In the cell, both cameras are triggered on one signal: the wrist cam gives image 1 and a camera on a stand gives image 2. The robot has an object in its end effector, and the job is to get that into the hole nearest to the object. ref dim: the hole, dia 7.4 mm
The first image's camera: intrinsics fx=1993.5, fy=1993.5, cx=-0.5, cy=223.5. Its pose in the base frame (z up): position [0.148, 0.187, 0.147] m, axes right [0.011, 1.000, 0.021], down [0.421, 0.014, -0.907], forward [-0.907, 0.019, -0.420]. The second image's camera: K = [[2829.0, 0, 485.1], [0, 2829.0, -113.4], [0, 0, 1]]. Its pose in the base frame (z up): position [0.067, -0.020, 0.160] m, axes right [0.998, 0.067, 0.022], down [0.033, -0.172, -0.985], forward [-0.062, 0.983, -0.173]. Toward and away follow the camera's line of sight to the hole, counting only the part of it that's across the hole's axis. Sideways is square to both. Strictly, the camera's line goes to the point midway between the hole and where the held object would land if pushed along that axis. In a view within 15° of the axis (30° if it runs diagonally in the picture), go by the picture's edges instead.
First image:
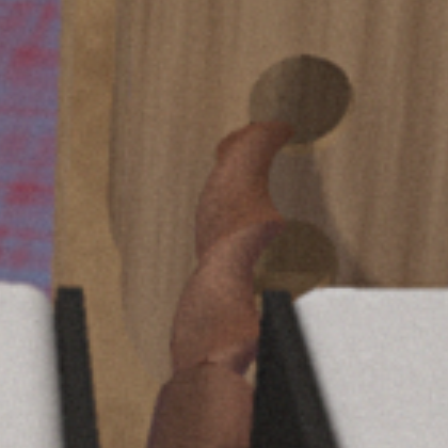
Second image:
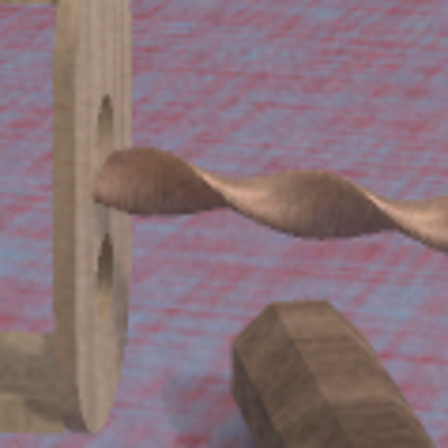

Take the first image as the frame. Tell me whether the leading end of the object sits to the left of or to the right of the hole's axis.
Left

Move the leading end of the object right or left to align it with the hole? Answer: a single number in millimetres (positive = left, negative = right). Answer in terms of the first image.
-3.8

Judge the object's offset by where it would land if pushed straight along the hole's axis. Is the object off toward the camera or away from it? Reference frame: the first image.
away

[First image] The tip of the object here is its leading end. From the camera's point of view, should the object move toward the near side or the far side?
Toward the near side.

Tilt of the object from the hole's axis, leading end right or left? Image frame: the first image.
Right

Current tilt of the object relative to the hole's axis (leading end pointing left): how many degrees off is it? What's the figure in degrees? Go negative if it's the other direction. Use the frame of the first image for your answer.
-11
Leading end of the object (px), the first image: (254, 141)
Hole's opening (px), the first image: (301, 105)
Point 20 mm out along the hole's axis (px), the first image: (351, 228)
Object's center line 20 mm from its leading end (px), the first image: (231, 277)
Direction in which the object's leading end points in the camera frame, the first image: [0.18, -0.44, 0.88]
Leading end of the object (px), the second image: (105, 176)
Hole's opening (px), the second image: (104, 137)
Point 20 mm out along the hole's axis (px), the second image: (338, 147)
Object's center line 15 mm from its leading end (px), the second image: (274, 198)
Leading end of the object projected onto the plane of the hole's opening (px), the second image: (97, 175)
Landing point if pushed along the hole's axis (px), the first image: (253, 137)

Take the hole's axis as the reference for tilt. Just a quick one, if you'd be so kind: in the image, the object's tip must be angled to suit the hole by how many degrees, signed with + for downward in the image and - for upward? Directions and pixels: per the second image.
+5°
